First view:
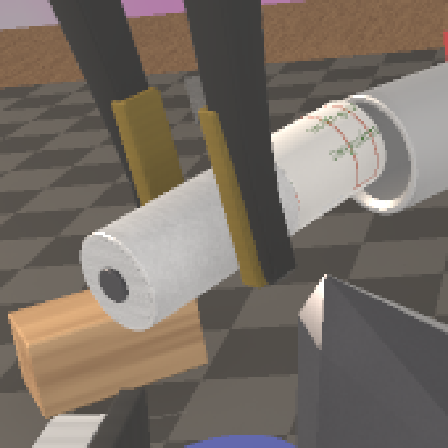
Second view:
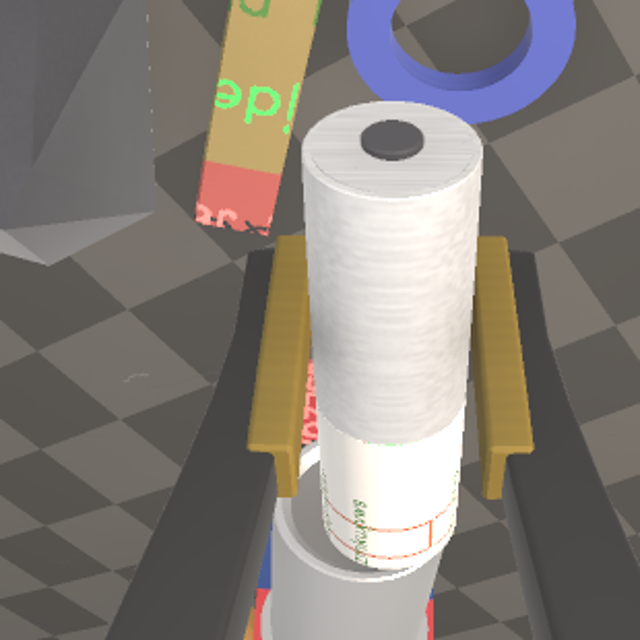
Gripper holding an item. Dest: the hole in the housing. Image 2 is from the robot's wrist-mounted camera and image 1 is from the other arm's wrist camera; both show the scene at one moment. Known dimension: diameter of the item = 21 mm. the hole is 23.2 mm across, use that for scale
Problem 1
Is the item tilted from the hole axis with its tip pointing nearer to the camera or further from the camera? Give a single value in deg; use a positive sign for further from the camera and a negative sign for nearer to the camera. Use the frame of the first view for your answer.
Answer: 3

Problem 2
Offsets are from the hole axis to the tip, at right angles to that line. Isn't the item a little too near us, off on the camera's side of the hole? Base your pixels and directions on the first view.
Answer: No

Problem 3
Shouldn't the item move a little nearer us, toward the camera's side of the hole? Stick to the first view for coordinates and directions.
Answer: Yes

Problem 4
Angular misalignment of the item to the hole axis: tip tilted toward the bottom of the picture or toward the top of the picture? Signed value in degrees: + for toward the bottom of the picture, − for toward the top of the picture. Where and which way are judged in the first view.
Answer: -7
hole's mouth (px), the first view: (370, 156)
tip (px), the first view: (351, 142)
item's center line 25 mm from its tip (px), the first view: (278, 186)
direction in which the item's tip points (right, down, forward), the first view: [0.57, -0.40, 0.72]
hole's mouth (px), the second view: (362, 502)
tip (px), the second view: (389, 516)
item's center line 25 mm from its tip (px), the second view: (390, 411)
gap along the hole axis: 1.4 mm
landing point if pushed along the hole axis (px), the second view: (388, 521)
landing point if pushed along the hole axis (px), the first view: (355, 140)

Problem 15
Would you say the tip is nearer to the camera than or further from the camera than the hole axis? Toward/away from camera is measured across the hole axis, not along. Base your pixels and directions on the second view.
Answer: nearer

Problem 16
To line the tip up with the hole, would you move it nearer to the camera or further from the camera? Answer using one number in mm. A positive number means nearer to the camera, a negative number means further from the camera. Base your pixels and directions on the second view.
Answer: -2.8
